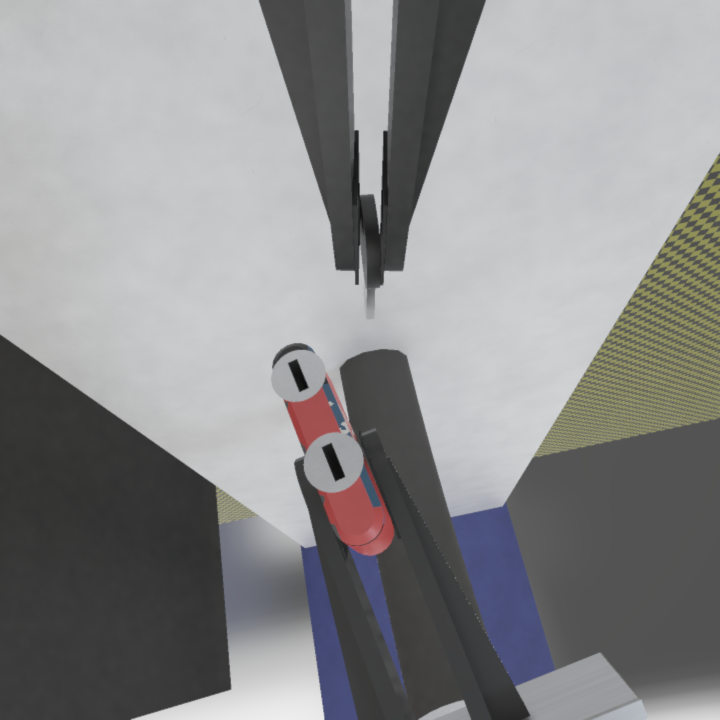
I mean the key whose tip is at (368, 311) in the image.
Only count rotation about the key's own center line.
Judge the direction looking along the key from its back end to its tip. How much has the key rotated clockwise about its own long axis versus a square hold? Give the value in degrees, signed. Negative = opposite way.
-7
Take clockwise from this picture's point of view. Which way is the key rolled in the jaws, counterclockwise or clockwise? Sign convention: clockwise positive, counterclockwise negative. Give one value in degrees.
-7
